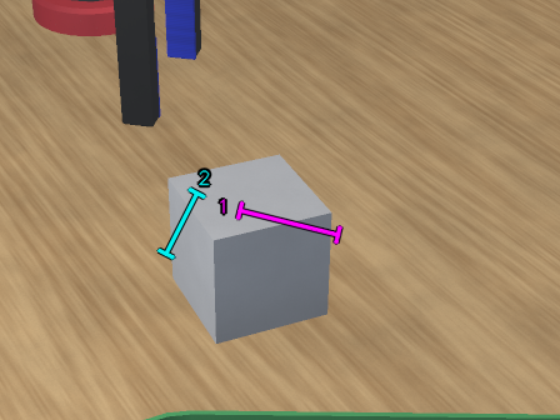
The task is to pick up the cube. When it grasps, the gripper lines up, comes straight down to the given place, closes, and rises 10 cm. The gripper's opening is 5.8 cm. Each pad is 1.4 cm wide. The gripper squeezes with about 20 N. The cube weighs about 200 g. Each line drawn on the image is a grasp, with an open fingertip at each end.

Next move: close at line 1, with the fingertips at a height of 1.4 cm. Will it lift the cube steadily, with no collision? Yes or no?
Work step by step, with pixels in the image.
Open fingertips: (240, 210) and (338, 234)
Way in: clear.
Between the pads: nothing. They close 0.3 cm to the side of it.
Answer: No
